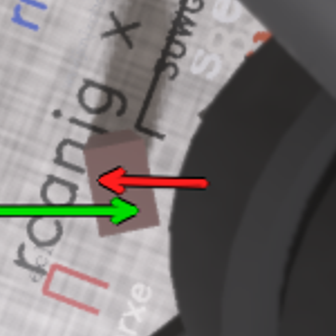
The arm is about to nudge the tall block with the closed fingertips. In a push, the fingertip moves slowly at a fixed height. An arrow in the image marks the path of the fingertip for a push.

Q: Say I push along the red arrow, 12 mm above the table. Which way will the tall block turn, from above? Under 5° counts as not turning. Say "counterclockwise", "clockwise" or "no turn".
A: clockwise
